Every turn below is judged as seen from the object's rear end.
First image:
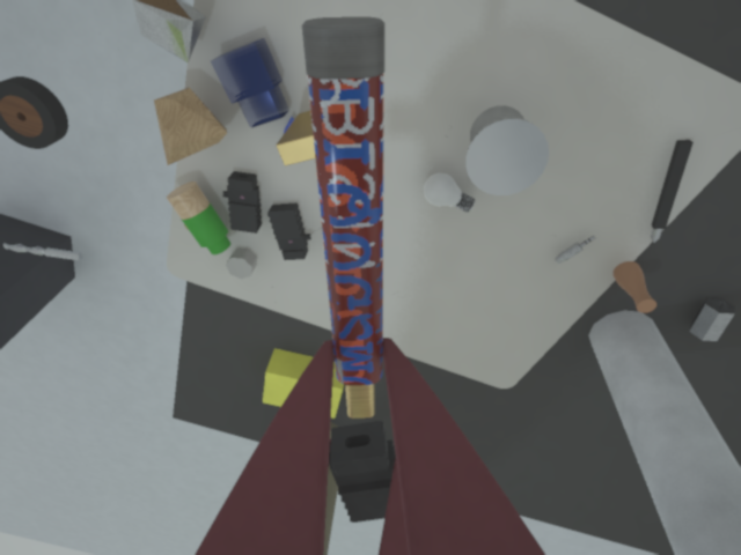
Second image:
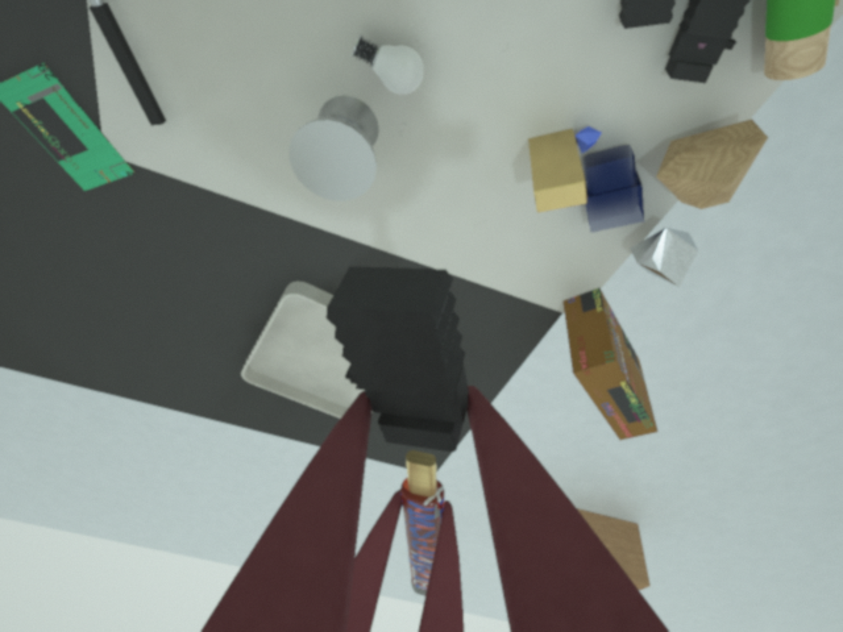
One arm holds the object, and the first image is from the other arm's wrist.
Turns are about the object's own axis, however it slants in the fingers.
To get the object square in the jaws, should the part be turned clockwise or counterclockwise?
Counterclockwise

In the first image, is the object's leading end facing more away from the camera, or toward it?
Toward
